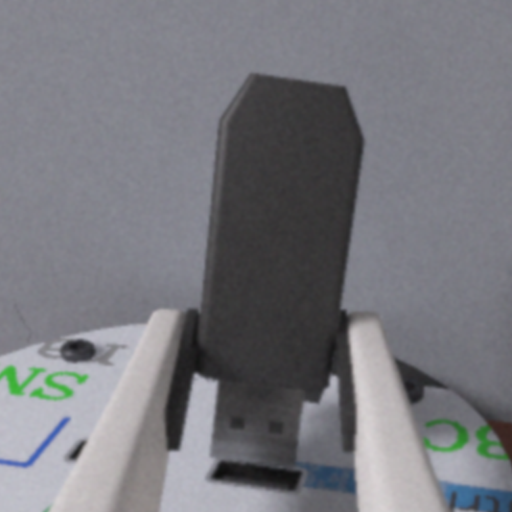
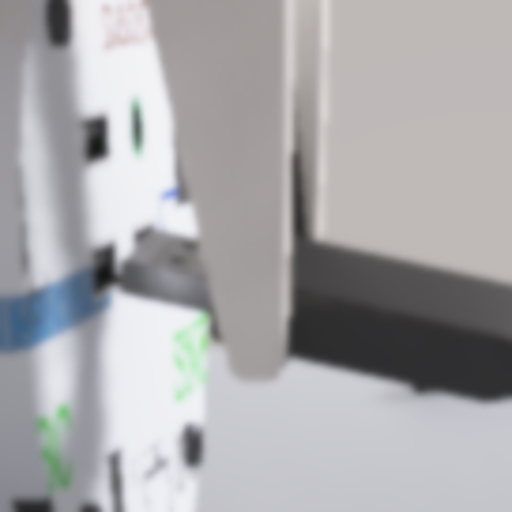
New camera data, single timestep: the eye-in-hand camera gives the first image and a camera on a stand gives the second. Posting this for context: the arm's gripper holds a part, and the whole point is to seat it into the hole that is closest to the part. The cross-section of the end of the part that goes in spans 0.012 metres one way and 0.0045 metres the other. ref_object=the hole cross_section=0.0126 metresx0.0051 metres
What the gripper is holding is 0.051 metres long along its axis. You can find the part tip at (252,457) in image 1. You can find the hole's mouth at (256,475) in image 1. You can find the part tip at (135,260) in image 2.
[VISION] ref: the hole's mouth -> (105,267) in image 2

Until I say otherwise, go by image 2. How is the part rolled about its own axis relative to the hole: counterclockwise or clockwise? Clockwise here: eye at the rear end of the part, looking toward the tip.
counterclockwise
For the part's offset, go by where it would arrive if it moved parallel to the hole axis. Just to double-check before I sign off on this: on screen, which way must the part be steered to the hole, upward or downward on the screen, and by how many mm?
Downward, 1 mm
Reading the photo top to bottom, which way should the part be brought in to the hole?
Toward the bottom
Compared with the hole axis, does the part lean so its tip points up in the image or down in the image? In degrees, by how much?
up, 14°
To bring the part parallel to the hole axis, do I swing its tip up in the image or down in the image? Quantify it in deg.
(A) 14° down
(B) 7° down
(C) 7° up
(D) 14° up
A
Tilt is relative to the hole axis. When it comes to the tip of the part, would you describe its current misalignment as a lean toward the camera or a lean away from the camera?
Away
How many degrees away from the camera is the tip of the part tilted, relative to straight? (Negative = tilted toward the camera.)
3°
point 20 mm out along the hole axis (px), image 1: (254,352)
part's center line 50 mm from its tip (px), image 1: (297,86)
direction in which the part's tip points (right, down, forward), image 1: [-0.14, 0.94, 0.31]
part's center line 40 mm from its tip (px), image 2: (466,335)
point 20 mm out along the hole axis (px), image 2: (274,262)
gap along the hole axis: 4 mm
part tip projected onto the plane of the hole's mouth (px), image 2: (105,261)
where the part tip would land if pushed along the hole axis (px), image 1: (253,478)
